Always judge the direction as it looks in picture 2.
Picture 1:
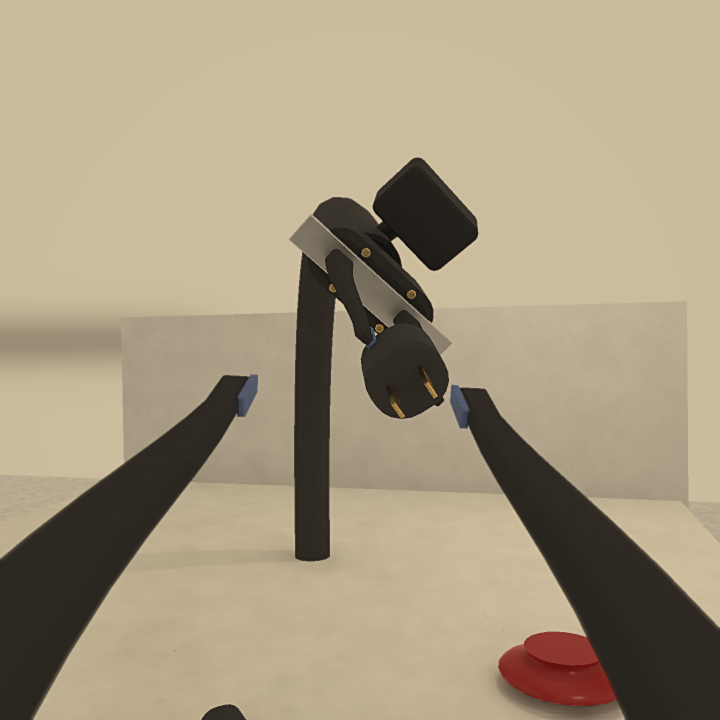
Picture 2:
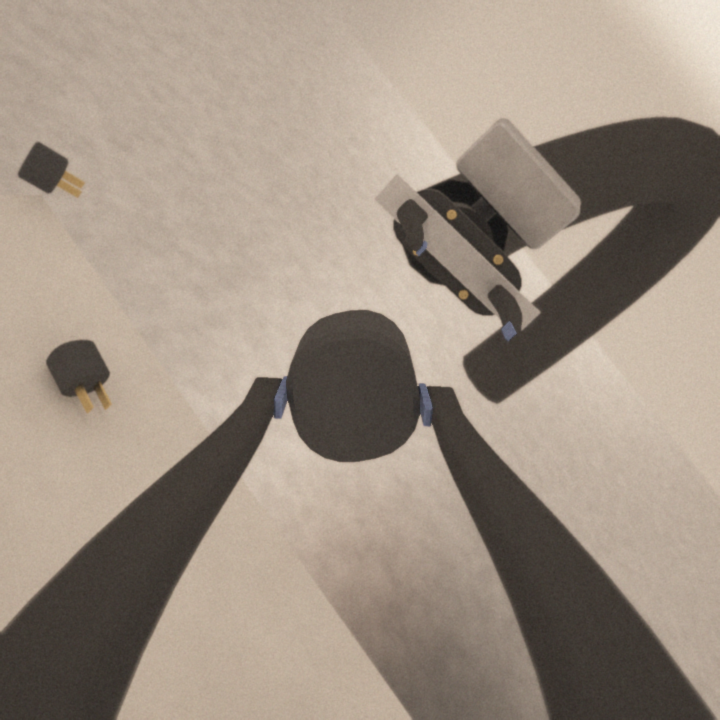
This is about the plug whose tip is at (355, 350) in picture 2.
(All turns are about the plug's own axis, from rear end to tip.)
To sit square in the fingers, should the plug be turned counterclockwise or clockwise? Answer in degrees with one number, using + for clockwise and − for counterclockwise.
14.2
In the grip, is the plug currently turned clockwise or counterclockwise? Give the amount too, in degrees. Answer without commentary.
14.2° counterclockwise
